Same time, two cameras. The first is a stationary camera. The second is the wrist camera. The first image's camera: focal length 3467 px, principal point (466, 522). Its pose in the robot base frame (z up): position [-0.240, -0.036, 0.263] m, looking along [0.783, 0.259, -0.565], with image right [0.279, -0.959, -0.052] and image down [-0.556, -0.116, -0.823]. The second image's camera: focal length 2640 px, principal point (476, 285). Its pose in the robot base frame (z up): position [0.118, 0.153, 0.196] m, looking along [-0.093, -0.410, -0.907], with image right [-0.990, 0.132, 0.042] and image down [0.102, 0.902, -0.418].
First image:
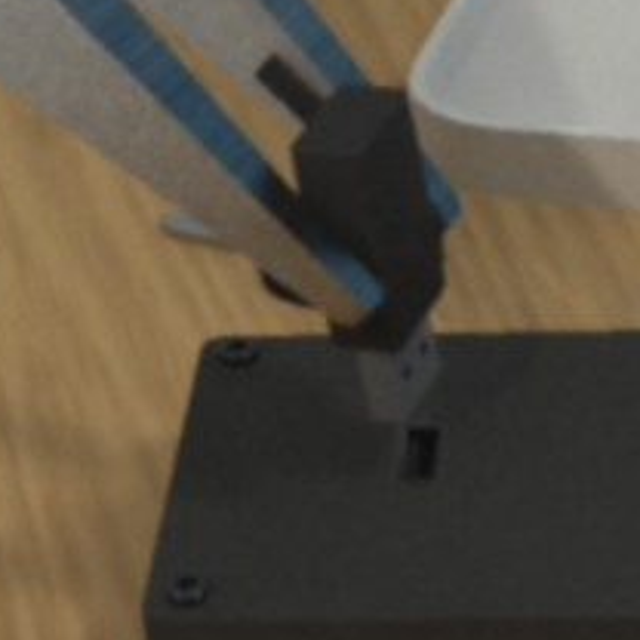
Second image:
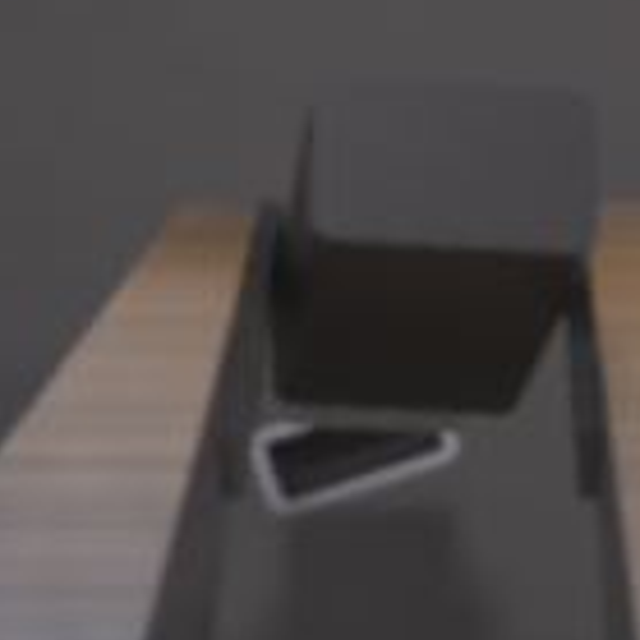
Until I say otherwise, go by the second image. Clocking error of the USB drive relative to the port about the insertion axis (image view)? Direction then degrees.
CW 20 deg

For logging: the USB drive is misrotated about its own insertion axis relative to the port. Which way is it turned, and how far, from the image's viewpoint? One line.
clockwise 20 degrees

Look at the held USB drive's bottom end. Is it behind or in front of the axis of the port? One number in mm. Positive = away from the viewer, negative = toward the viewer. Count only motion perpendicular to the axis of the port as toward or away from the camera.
-0.4

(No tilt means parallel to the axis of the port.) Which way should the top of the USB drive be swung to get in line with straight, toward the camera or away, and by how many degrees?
Away from the camera, 4°

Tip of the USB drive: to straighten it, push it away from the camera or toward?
Toward

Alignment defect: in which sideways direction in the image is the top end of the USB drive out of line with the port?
Right

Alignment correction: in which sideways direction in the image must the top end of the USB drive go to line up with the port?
Left

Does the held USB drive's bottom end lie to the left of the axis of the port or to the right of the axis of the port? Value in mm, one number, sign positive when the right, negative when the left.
+1.5

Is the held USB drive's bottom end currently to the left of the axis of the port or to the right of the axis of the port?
Right

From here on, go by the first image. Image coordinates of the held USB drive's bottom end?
(406, 394)

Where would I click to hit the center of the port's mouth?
(419, 454)

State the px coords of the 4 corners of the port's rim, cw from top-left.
(404, 428), (440, 428), (434, 480), (397, 481)

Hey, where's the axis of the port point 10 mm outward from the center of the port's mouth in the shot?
(414, 388)

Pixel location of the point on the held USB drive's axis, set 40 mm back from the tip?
(350, 125)

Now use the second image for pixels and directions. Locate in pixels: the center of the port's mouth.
(354, 446)

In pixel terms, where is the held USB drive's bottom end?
(376, 398)

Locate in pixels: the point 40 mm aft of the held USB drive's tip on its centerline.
(453, 169)

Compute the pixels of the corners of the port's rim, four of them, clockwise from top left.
(262, 443), (423, 390), (446, 448), (283, 502)

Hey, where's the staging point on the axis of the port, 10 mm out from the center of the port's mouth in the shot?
(354, 392)

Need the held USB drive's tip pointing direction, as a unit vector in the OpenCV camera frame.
[-0.14, 0.35, 0.93]

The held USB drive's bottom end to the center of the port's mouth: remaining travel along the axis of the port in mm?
9.9 mm

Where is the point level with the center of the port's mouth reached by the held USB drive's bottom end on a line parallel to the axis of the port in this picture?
(375, 451)

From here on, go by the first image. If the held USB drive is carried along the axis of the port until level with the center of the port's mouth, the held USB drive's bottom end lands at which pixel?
(411, 460)
